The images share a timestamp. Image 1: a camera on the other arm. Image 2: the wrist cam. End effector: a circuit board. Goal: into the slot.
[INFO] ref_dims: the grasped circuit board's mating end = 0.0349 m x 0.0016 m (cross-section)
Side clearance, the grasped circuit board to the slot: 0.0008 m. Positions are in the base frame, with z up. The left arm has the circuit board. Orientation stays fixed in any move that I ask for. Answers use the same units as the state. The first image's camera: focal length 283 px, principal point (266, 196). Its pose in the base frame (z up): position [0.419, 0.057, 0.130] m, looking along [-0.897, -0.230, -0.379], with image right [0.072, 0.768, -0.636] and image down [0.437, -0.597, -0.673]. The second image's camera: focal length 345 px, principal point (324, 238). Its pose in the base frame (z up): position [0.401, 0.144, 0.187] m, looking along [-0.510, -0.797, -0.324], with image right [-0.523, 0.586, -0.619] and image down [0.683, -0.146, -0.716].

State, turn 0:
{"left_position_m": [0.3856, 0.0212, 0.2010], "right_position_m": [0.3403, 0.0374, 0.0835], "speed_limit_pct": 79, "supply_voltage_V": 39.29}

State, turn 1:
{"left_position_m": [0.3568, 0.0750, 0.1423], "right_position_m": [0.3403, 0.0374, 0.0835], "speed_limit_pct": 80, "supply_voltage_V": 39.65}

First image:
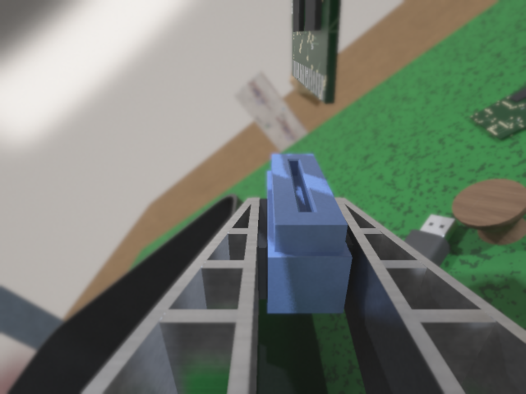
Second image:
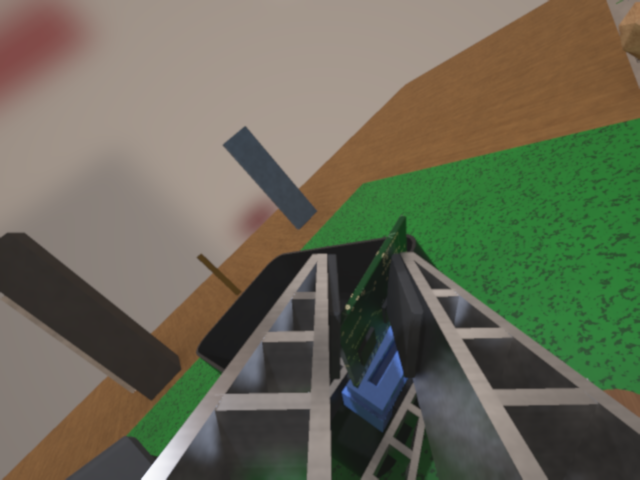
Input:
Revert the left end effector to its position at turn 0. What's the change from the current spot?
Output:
[0.0288, -0.0538, 0.0587]

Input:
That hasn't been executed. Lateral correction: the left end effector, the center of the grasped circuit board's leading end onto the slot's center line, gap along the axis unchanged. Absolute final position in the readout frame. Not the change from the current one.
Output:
[0.3454, 0.0762, 0.1413]
